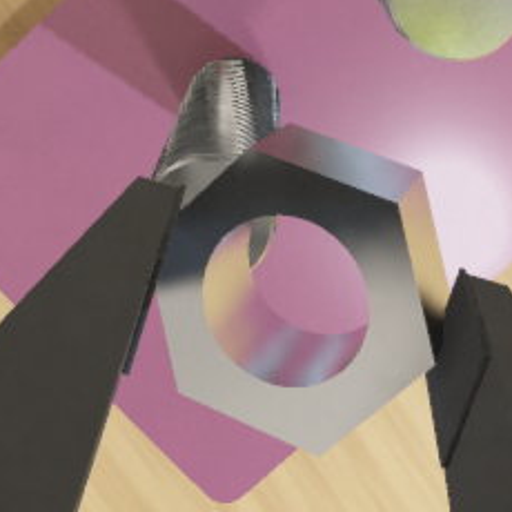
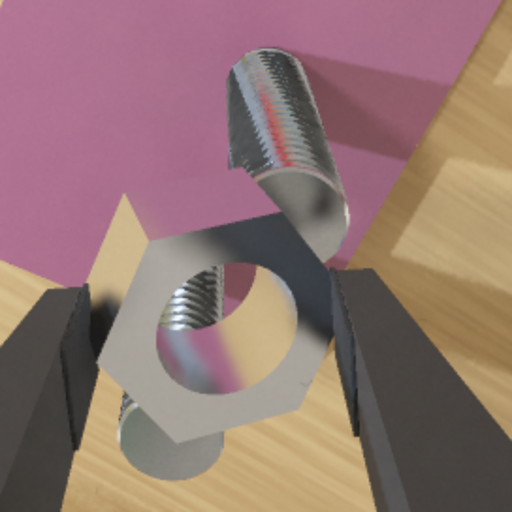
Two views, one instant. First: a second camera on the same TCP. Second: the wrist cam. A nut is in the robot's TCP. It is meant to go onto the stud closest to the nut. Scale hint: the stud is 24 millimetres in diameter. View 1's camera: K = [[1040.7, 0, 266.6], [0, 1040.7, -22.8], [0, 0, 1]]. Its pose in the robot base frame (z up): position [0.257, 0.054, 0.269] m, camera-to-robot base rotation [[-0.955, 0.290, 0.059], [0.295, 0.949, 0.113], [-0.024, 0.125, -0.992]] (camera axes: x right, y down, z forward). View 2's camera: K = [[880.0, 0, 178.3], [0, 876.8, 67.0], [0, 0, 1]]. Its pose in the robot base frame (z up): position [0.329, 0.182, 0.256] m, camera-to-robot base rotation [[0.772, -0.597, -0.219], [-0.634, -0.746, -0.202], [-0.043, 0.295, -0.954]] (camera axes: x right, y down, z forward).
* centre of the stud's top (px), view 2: (290, 222)
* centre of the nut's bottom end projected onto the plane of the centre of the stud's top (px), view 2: (196, 245)
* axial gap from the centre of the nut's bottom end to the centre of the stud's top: 10 mm
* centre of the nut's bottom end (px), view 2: (195, 272)
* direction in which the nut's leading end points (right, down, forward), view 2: [-0.25, -0.25, 0.93]
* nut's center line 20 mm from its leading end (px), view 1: (284, 300)
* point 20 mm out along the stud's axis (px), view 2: (299, 275)

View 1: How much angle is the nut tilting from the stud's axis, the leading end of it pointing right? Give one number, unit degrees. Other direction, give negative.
+17
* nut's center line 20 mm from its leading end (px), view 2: (227, 328)

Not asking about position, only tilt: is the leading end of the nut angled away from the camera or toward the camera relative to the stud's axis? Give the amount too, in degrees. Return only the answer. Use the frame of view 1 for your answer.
away, 3°

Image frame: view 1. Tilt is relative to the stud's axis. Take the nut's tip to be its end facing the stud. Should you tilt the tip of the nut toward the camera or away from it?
toward
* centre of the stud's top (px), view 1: (206, 223)
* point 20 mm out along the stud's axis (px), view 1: (195, 271)
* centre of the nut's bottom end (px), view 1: (321, 258)

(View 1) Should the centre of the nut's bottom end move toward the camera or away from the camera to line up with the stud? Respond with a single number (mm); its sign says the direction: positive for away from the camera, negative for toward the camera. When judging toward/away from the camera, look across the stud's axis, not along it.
0

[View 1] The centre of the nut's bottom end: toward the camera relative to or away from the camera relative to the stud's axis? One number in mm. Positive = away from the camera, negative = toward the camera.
0
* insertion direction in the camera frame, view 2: [0.04, -0.30, 0.95]
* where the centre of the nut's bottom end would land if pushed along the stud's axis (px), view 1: (319, 234)
